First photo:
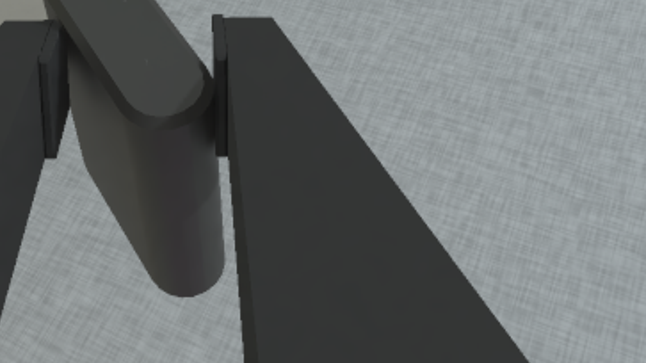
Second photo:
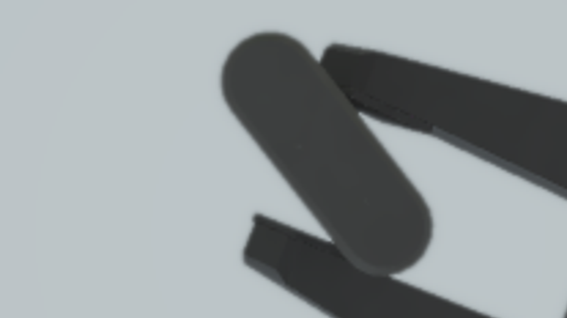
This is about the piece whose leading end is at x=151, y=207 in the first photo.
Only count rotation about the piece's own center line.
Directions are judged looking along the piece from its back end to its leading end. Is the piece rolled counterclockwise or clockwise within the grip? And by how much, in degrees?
30 degrees counterclockwise
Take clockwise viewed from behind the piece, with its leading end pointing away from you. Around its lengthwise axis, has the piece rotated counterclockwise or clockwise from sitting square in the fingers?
Counterclockwise
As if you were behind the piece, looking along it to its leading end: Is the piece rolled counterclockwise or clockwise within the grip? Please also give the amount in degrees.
30 degrees counterclockwise
